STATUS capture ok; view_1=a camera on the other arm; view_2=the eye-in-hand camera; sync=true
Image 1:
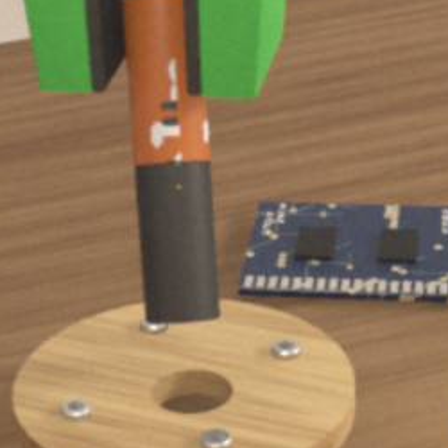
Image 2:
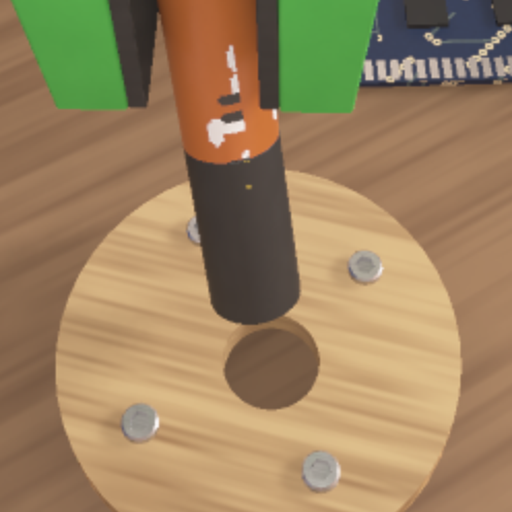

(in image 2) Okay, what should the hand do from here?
Swing the held cell's back end 5° to the right and 26° toward the viewer, pivoting on its lower end. Move the held cell 1.4 mm to the right and 4.2 mm toward the viewer. Then guide it straight in.
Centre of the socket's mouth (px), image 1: (191, 391)
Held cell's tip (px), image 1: (183, 321)
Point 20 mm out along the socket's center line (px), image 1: (185, 264)
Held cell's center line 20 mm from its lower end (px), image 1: (172, 175)
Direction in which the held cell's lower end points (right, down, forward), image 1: [0.07, 0.98, 0.17]
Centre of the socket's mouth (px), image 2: (270, 360)
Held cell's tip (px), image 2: (256, 295)
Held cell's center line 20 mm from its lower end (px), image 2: (232, 148)
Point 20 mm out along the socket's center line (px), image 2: (268, 286)
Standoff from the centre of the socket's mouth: 8.8 mm
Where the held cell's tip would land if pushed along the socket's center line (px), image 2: (257, 327)
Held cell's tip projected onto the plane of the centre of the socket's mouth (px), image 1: (185, 375)

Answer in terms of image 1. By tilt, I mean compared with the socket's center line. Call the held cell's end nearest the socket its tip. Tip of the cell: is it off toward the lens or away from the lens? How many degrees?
Toward the lens, 26°

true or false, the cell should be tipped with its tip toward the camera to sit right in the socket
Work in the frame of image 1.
false
